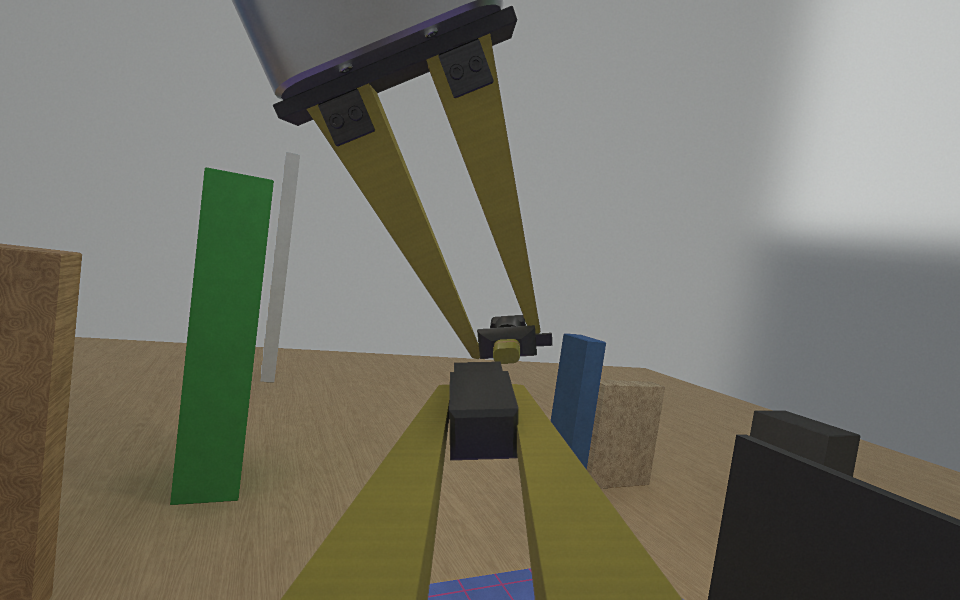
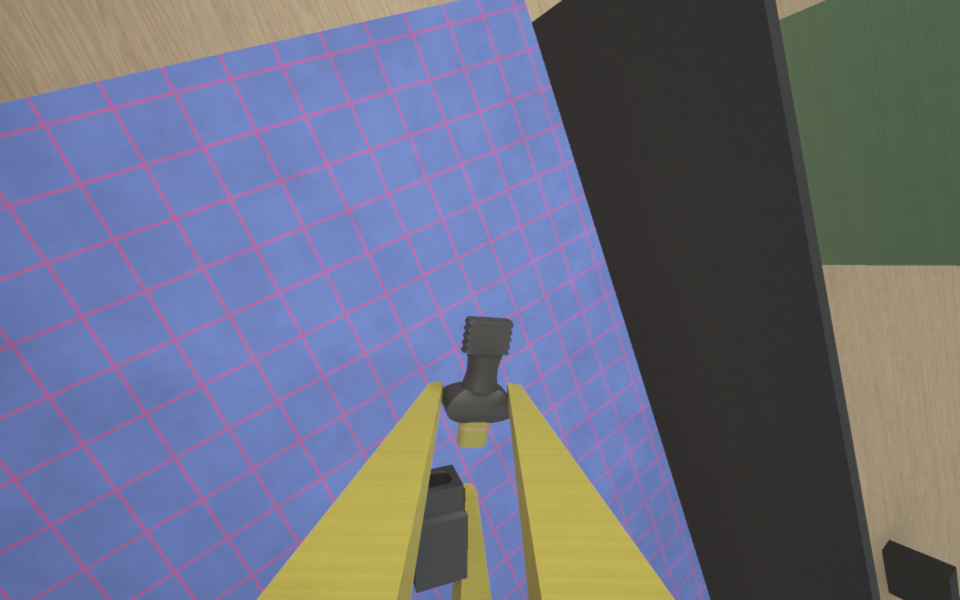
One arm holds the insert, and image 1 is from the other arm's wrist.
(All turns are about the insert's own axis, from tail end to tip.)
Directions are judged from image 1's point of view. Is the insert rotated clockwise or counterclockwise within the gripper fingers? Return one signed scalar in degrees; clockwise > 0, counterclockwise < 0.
16
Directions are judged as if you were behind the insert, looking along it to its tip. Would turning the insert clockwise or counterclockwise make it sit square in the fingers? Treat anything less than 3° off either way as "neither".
Clockwise
